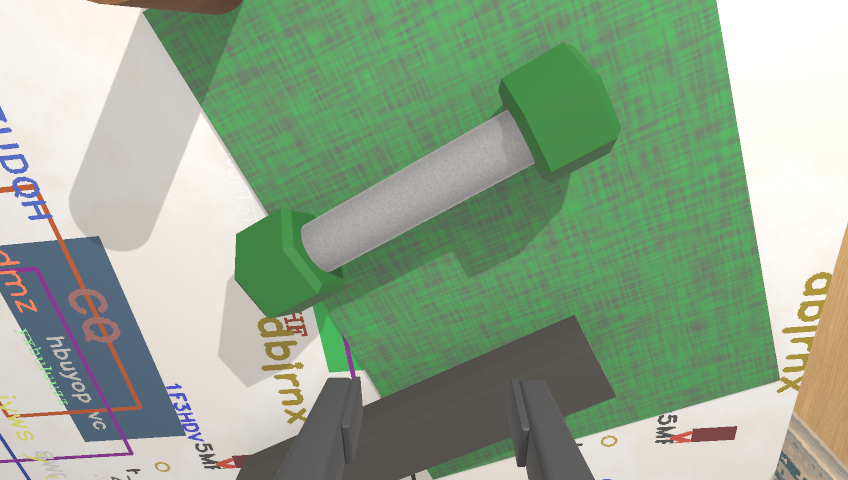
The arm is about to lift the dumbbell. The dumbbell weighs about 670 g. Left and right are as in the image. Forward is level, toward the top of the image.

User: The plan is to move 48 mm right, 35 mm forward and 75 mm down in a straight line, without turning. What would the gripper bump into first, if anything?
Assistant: Nothing
